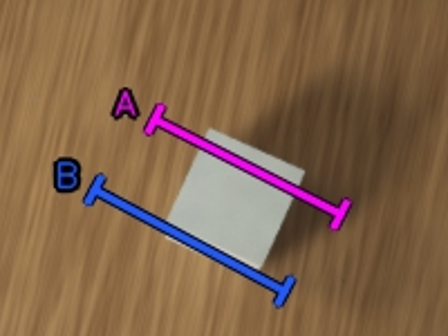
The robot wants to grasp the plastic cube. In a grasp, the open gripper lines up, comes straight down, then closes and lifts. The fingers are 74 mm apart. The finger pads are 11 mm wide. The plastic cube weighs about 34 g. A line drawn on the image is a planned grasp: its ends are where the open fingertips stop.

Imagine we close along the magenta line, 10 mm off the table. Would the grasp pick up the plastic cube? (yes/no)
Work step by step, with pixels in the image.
Open fingertips: (154, 119) and (340, 214)
Way in: clear.
The fingers overlap it by 24 mm from their tips.
Width at the pads: 33 mm
Once gripped, the pads press on it head-on.
Weight: about 34 g
Center of mass: (231, 206), 16 mm horizontally from the middle of where it's gripped
The pads can hold that.
Answer: yes
